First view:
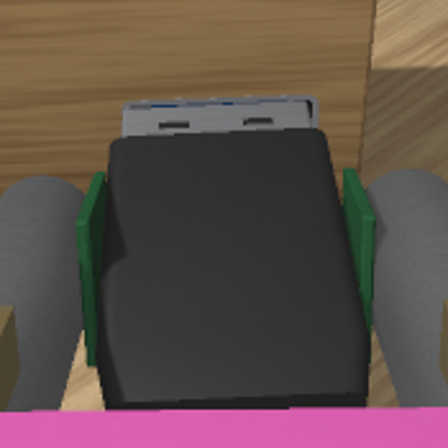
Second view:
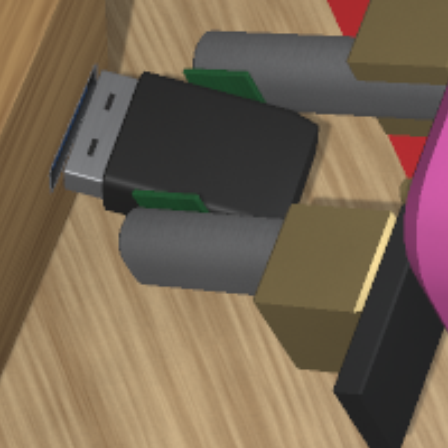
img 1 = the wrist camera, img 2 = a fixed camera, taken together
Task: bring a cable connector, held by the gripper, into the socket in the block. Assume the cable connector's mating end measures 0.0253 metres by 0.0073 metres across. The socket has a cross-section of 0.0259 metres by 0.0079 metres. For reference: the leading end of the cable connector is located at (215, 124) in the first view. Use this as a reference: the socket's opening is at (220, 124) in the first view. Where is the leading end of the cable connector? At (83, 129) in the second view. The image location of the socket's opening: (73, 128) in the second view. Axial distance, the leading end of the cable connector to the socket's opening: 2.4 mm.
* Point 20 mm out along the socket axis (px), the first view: (222, 228)
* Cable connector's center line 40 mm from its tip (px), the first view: (233, 374)
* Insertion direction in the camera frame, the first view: [0.01, -0.66, 0.75]
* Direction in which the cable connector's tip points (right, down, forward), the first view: [-0.03, -0.66, 0.75]
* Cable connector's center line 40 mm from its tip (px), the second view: (271, 179)
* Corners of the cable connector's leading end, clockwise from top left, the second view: (101, 68), (102, 87), (64, 189), (62, 171)
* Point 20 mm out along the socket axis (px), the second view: (165, 156)
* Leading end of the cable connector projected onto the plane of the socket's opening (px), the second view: (71, 125)
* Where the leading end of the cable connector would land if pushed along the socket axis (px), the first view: (215, 112)

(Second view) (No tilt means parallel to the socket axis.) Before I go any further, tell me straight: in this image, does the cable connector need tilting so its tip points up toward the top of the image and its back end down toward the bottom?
Yes

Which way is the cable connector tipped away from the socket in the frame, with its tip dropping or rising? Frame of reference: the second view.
dropping

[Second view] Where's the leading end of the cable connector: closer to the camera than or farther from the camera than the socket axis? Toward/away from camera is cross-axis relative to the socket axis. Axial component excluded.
Closer

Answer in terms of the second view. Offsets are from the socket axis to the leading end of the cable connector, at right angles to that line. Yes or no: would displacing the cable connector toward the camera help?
No

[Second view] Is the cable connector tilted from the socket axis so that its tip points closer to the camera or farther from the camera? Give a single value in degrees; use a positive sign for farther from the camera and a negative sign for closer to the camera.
-1.0

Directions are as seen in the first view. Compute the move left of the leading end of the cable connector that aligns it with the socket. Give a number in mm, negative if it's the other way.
-0.7
